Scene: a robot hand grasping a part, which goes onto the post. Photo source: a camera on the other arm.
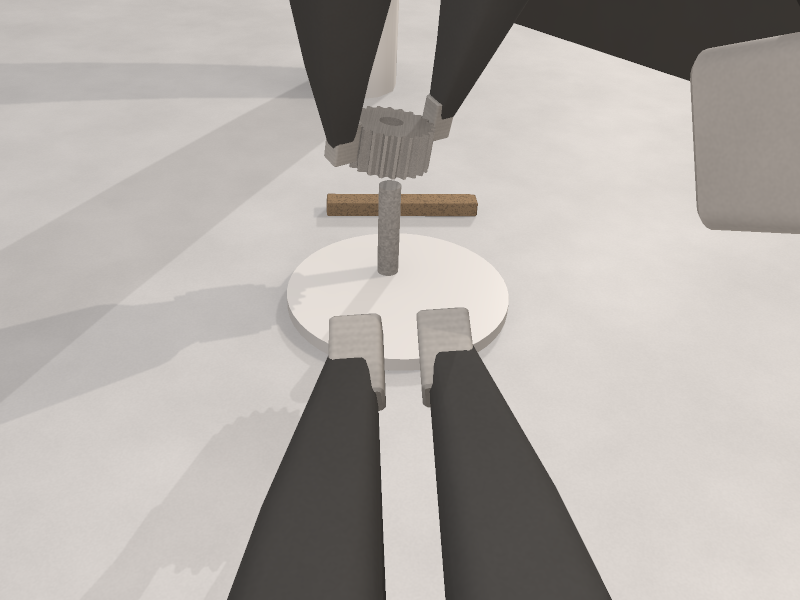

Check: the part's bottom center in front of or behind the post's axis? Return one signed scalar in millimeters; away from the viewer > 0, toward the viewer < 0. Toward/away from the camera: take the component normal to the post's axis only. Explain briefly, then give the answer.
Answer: Bottom at (385, 161), post at (390, 185)
Gap along the axis ≈ 11.2 mm
Pushed straight on, it lands at (384, 190)
Its miss has a component of 5.7 px toward the viewer
Scale that way ≈ 1.25 px/mm
Offset = 5.7 / 1.25 = 4.6 mm
Answer: -4.6
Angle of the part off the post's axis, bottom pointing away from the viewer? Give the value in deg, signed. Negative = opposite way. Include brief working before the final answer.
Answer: If it were straight, the part would be seen about 65° from end-on
It's seen about 69° from end-on
Its back end leans 69 - 65 = 4° away from the viewer, so its bottom points toward the viewer
Answer: -4
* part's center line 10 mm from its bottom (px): (389, 134)
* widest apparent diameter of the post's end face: 22 px
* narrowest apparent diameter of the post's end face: 10 px
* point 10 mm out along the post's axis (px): (390, 159)
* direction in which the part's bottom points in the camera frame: [-0.15, 0.84, 0.53]
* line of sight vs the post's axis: 64 deg
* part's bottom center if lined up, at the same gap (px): (390, 156)
